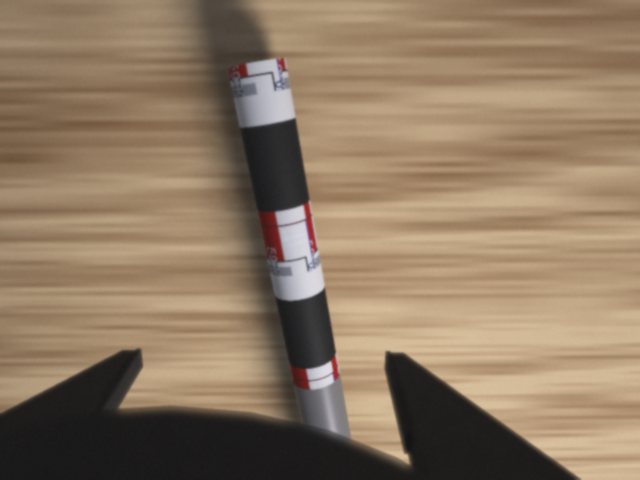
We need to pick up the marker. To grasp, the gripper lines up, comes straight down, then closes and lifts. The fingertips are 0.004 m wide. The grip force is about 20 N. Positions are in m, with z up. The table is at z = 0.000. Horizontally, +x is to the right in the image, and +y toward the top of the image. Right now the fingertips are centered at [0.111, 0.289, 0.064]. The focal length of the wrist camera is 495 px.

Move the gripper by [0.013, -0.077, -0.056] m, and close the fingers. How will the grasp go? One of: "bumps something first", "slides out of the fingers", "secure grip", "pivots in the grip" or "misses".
secure grip

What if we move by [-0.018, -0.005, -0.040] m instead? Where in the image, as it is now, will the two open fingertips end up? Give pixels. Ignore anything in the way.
[128, 294] and [302, 296]

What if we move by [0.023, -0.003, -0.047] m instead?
[276, 277] and [442, 279]

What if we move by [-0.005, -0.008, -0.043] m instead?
[179, 301] and [347, 303]
